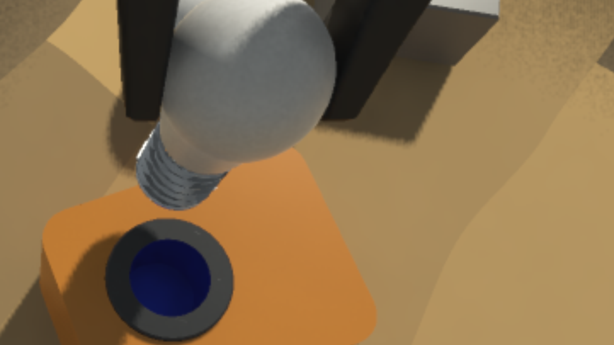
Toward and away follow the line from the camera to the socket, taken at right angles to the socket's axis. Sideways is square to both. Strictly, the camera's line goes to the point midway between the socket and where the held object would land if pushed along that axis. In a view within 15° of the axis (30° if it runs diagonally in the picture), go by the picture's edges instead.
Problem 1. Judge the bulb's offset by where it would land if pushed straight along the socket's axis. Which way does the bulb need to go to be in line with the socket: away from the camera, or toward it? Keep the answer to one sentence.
It needs to go toward the camera.
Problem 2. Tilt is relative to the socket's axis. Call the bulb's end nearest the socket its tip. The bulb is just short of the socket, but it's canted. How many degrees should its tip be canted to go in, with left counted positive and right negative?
-7°
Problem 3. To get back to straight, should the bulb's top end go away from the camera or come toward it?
Toward
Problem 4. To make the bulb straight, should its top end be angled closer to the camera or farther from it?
It should be angled closer to the camera.
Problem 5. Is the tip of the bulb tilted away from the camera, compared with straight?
No
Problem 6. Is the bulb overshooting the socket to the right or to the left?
left
